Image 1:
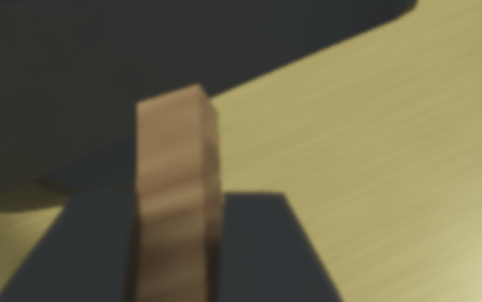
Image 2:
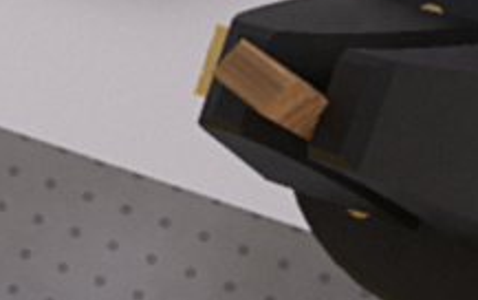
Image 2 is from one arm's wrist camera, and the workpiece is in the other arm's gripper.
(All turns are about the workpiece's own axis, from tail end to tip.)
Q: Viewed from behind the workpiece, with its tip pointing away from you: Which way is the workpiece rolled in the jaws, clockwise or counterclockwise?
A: Counterclockwise
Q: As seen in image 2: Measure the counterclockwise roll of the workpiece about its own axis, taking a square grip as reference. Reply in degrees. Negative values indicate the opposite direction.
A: -21.9
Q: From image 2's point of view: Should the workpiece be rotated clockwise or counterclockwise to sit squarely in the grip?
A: Counterclockwise
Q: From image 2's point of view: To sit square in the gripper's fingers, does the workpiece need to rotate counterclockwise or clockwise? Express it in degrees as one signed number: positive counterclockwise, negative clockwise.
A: 21.9
